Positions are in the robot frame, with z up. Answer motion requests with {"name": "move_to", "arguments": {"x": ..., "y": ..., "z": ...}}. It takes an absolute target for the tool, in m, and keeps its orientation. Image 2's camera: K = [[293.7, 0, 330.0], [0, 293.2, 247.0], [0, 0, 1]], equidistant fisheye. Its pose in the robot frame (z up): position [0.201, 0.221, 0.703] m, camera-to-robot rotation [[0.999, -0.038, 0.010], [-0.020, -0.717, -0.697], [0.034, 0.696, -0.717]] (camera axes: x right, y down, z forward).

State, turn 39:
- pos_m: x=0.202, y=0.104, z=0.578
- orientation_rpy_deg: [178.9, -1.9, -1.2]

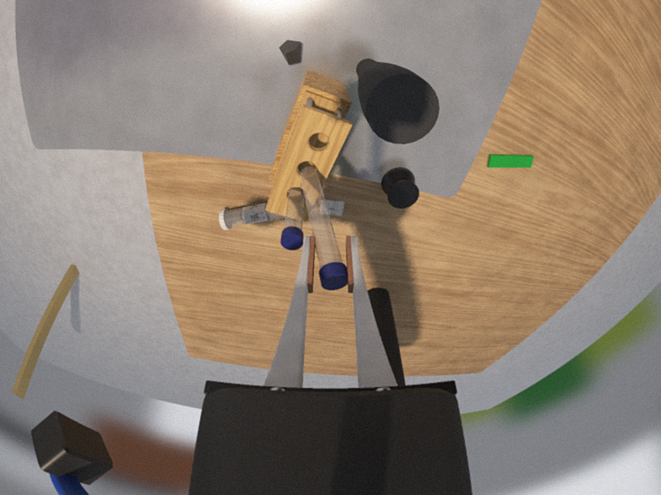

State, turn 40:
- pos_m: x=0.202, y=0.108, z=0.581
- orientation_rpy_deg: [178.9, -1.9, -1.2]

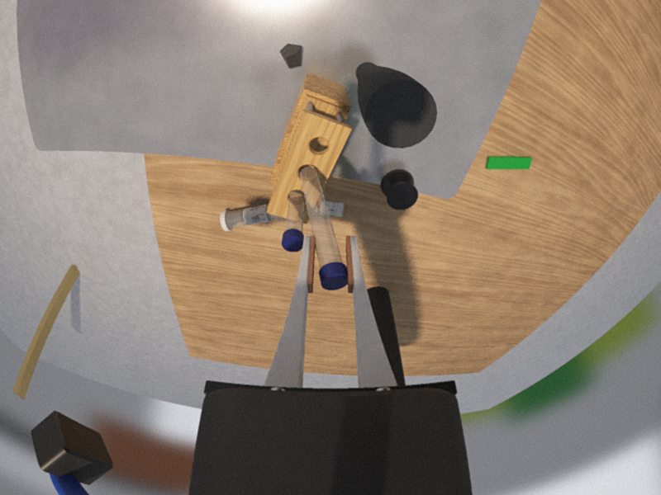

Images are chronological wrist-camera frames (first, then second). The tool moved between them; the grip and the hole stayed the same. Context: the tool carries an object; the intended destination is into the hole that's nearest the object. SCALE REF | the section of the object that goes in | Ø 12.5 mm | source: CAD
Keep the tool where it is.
{"name": "move_to", "arguments": {"x": 0.202, "y": 0.108, "z": 0.581}}
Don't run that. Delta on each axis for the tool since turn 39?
x=0.000, y=0.004, z=0.003
